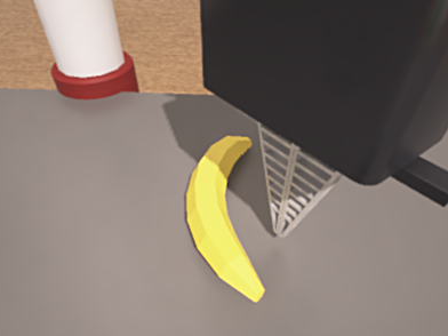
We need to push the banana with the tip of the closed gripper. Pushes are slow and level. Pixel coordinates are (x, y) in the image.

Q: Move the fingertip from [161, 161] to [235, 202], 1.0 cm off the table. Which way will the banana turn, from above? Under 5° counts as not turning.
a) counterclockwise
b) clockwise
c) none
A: b
